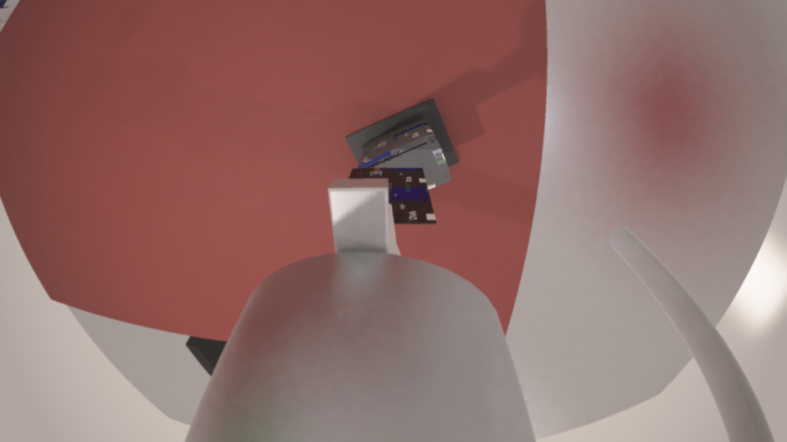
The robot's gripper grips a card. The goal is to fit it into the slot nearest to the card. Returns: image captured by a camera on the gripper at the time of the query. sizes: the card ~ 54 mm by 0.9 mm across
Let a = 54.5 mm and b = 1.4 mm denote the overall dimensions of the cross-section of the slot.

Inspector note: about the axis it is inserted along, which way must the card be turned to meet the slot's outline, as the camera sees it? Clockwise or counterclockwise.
counterclockwise

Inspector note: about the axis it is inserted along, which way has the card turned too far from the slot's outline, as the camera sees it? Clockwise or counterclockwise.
clockwise

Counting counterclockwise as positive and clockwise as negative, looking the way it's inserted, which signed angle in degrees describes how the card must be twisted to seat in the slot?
24°

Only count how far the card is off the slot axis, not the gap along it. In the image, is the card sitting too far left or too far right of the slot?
Left

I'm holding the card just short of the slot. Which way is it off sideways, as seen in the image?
Left.

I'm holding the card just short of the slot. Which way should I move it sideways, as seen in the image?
Right.

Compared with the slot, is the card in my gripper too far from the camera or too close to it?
It's too far from the camera.

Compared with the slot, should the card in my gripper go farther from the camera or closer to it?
It should go closer to the camera.

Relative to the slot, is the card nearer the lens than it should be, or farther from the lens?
Farther
